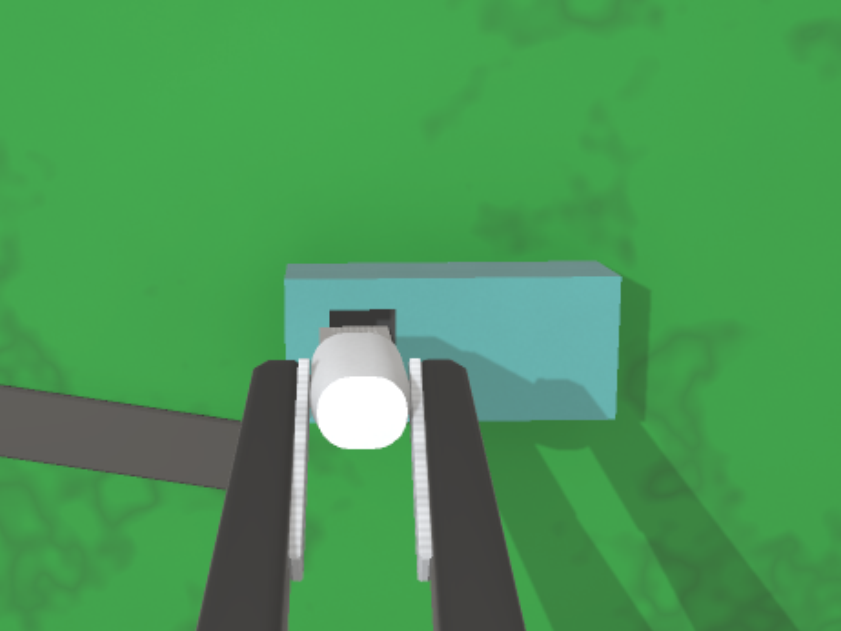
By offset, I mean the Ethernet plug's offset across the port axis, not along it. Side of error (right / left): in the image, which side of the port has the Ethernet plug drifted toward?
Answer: Left
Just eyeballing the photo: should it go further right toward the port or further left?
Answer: It should go further right.
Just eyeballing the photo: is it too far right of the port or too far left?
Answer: It's too far left.
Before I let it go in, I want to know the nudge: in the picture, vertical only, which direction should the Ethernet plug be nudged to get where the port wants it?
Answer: Down
